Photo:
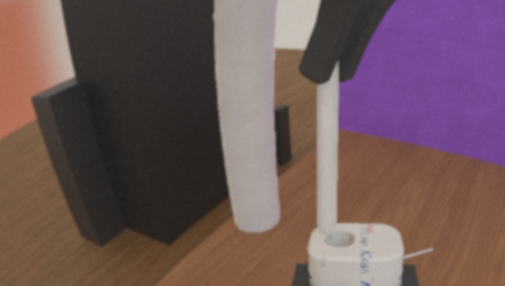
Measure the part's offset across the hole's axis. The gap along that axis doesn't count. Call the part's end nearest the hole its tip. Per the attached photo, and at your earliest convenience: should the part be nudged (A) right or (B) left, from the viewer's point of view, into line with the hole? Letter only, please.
A
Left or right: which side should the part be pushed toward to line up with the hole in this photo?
right
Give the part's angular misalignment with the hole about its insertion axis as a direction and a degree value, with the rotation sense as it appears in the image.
clockwise 23 deg
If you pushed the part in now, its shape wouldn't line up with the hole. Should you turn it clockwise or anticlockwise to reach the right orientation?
Turn it anticlockwise.
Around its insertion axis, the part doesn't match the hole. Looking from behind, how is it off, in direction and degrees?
Clockwise by 23°
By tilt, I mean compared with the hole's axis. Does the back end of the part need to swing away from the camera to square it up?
No
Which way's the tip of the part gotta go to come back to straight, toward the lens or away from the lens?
Away
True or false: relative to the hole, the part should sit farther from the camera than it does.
False
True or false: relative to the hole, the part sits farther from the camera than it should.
True
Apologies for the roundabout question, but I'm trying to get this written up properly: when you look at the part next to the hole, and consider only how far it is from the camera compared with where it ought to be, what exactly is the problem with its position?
It's too far from the camera
